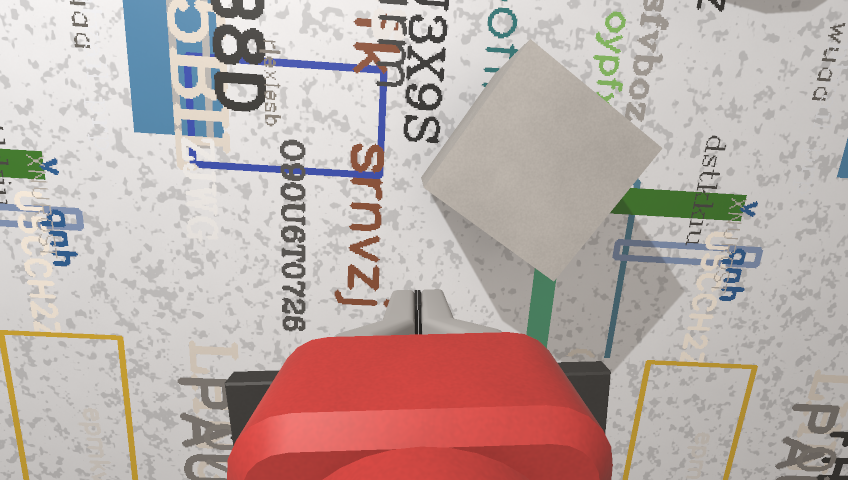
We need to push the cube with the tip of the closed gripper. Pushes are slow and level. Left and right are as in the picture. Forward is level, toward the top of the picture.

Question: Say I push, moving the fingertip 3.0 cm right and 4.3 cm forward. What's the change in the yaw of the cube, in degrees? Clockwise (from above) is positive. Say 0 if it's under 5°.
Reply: 0
